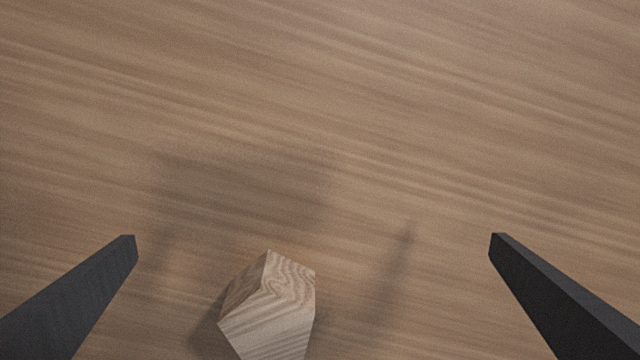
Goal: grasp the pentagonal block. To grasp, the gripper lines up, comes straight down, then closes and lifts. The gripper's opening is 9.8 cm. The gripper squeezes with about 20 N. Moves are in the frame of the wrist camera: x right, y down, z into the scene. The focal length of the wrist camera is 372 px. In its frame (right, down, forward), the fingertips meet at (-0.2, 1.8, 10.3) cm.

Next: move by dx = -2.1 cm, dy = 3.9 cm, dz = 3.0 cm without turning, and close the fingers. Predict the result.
The fingers miss it, and close on air.

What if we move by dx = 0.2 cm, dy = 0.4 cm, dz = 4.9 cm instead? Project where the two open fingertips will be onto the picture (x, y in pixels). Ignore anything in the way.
(200, 235) and (440, 233)

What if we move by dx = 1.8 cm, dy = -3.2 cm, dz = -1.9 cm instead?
(175, 117) and (604, 116)

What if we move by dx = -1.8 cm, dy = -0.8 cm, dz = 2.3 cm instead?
(116, 211) and (406, 209)

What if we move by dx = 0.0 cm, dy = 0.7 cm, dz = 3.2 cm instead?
(180, 250) and (449, 248)

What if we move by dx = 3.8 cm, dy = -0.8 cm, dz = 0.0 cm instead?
(272, 218) and (623, 216)

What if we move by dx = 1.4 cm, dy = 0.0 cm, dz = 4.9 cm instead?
(230, 224) and (469, 223)

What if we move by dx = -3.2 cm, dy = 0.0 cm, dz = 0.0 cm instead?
(21, 245) and (376, 243)

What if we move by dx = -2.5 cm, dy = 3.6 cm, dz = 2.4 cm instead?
(97, 338) and (386, 335)
